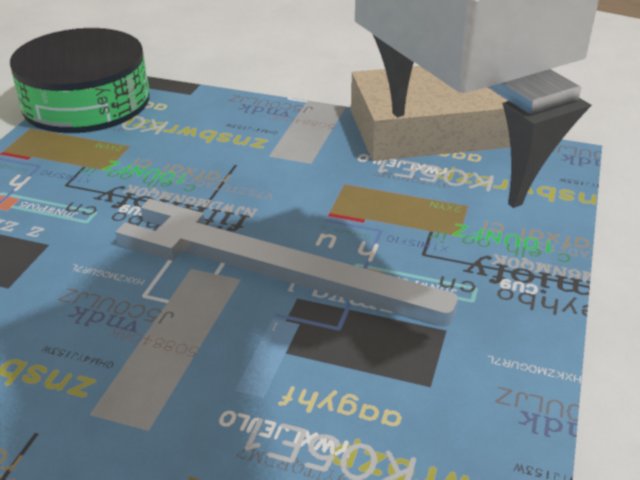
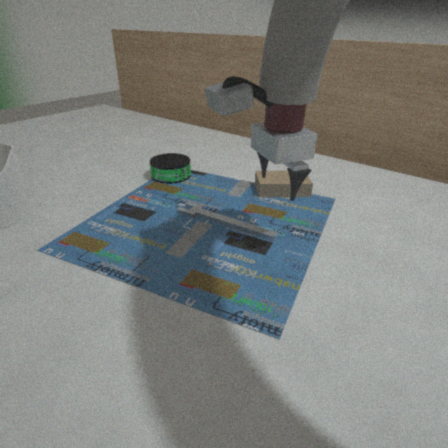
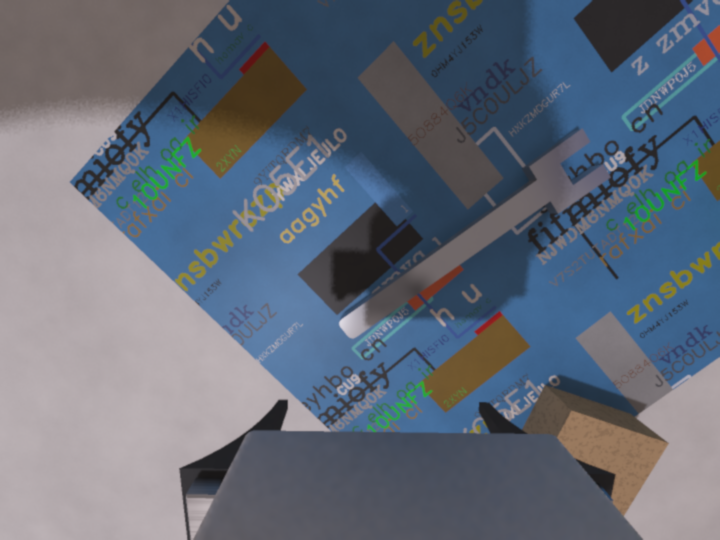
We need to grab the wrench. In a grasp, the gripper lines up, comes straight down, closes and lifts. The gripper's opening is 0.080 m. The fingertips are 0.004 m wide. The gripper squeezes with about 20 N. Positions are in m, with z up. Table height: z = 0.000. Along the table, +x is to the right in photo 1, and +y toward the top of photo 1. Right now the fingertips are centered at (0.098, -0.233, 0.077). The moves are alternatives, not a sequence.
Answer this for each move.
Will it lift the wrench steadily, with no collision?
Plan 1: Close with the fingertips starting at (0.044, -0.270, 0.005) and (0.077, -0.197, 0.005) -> Yes
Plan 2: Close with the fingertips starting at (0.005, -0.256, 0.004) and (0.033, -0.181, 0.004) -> Yes
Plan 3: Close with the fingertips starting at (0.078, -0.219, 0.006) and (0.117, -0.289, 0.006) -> No
